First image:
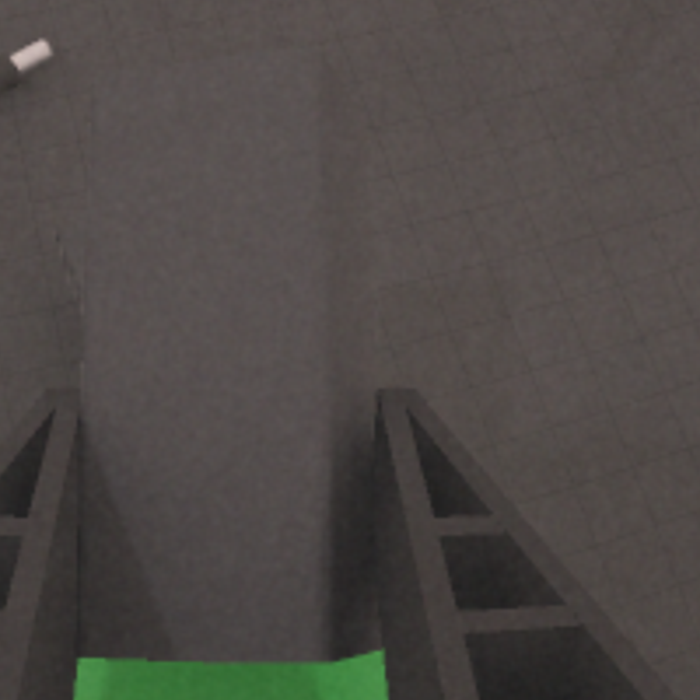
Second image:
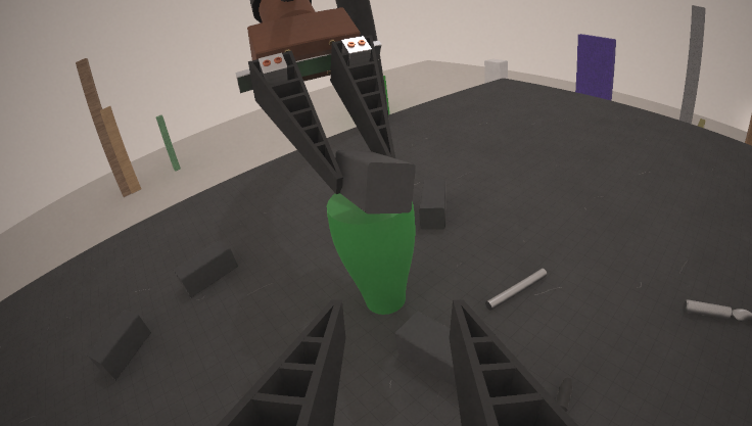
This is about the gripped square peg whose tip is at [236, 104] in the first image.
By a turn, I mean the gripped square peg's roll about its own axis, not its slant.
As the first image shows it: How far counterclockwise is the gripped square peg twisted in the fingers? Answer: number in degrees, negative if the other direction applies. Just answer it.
18
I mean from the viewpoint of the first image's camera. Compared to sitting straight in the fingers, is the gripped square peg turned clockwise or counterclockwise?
counterclockwise
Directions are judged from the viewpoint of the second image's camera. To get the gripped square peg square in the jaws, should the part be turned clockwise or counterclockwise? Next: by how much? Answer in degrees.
counterclockwise, 18 degrees
